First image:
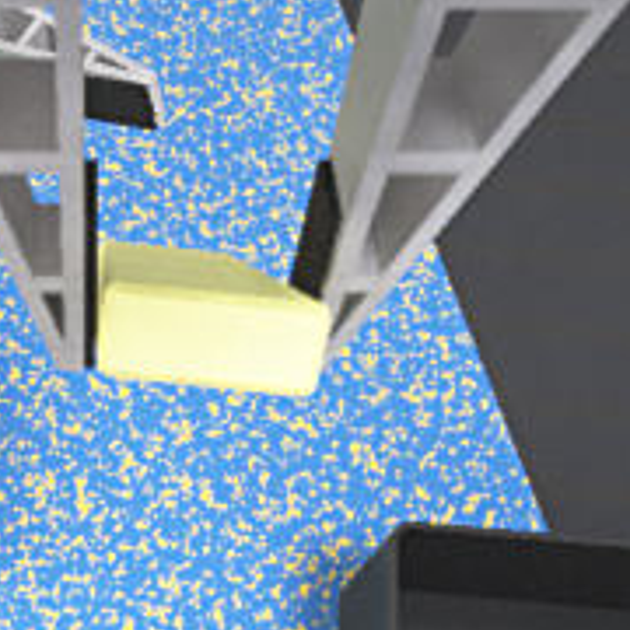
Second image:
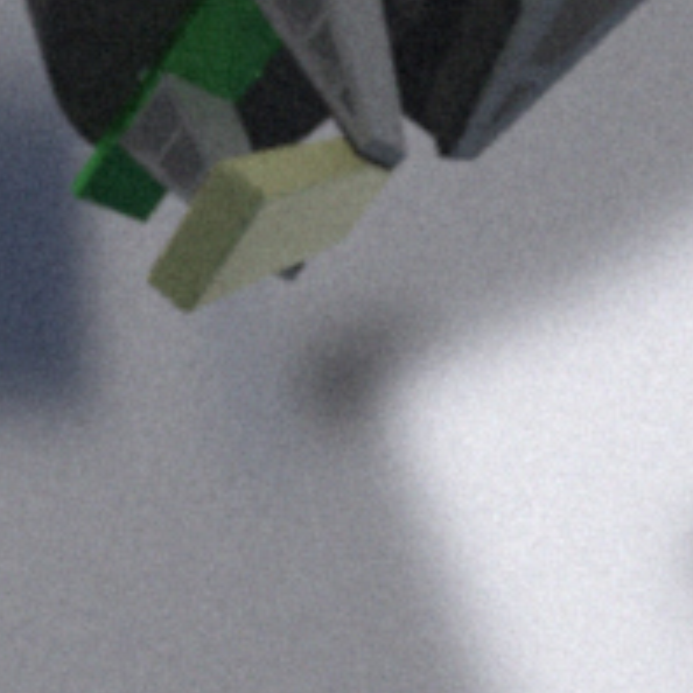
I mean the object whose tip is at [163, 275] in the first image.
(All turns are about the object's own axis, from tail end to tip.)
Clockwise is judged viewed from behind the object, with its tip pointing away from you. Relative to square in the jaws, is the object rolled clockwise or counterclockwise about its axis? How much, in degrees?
6 degrees clockwise
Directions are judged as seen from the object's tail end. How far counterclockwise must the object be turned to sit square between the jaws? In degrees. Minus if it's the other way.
6
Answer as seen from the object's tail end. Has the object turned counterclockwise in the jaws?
no
